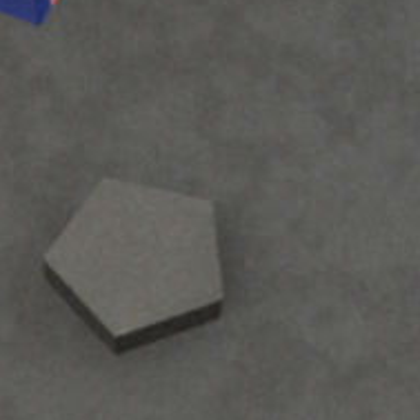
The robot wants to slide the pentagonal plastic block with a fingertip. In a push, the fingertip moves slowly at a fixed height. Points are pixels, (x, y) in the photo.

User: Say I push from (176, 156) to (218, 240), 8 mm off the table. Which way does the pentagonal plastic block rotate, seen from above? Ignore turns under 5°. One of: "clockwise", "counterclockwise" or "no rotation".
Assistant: clockwise
